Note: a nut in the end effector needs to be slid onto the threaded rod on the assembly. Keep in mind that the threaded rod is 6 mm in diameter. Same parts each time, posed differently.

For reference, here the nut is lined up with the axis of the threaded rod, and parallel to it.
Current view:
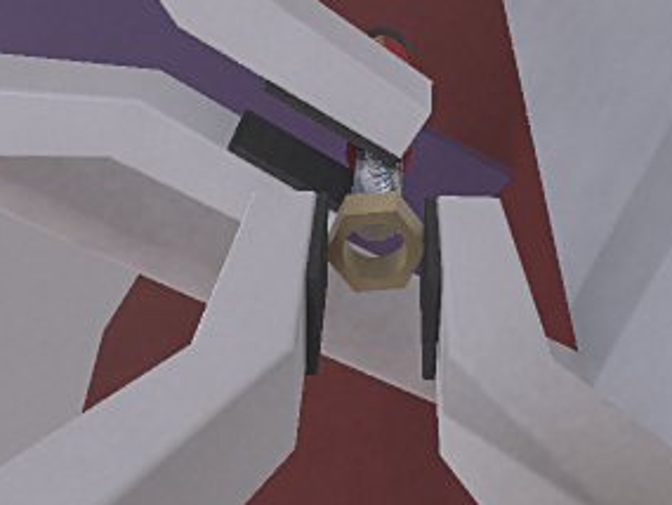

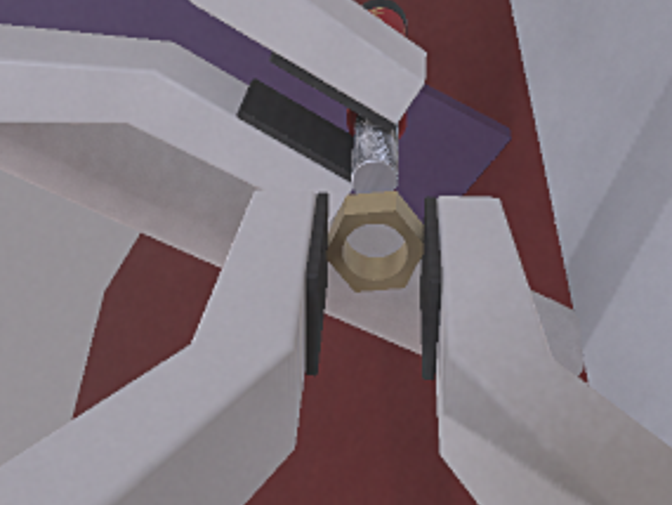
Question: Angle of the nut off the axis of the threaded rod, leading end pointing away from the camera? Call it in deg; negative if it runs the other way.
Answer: 2

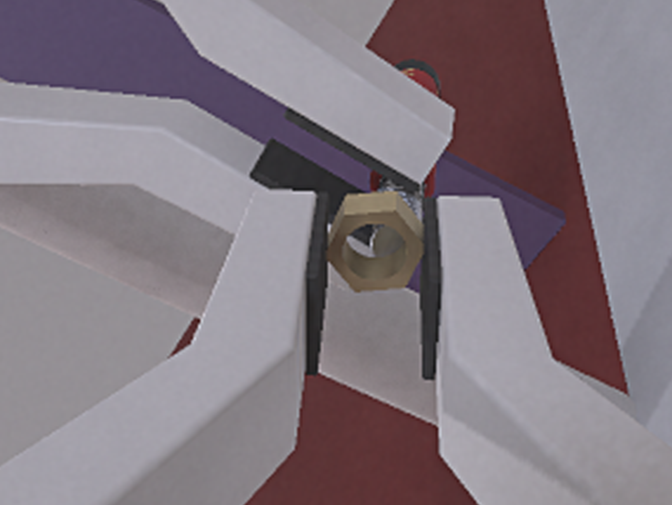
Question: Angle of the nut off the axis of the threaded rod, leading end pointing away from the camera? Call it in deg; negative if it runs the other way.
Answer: -2

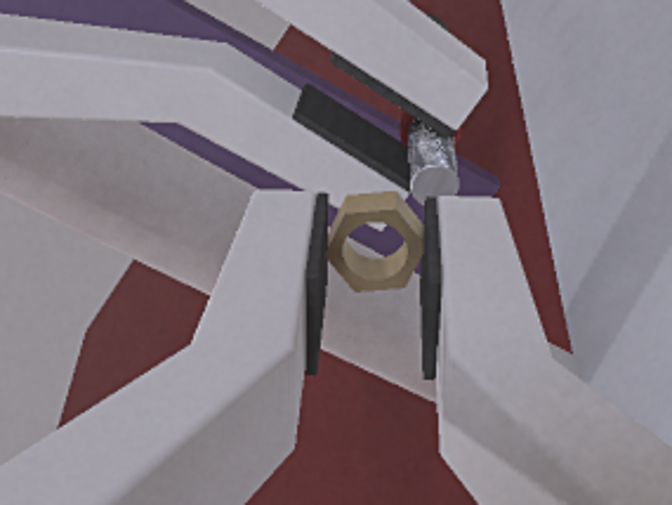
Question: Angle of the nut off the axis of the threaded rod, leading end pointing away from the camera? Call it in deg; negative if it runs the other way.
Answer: 1

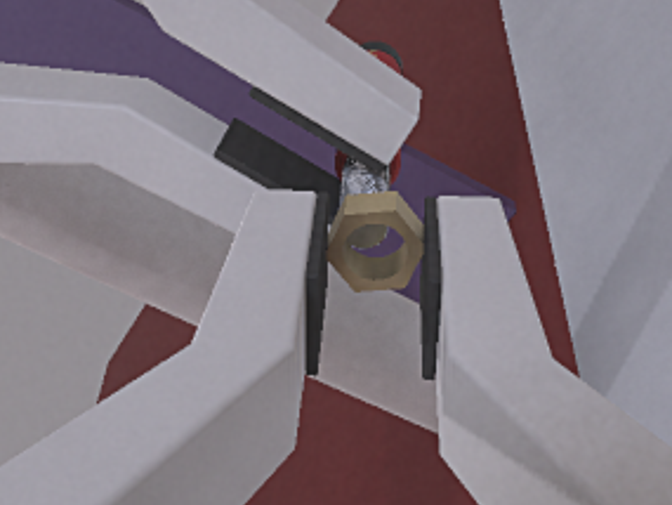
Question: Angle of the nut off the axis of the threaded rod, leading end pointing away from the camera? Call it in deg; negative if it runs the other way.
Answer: -2

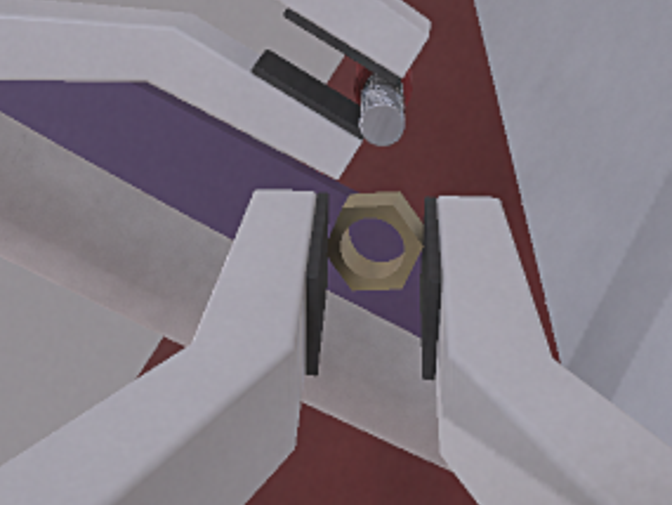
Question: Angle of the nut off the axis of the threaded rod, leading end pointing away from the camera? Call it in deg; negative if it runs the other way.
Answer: 2

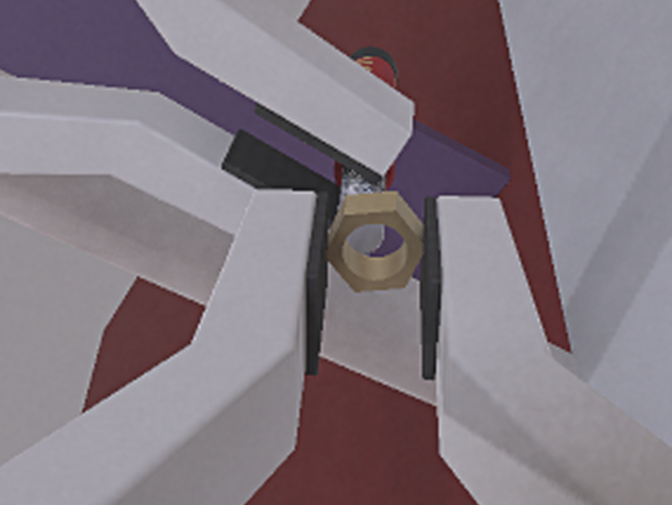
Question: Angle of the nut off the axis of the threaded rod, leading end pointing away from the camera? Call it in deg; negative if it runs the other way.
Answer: 0

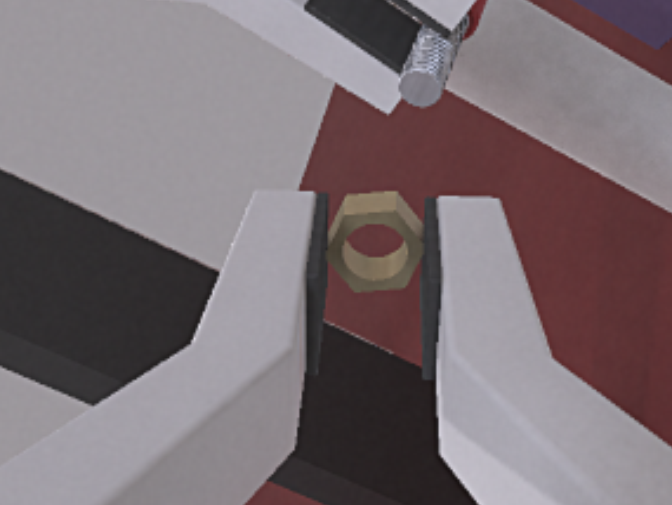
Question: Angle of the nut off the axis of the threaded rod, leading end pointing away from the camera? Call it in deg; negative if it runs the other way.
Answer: 18
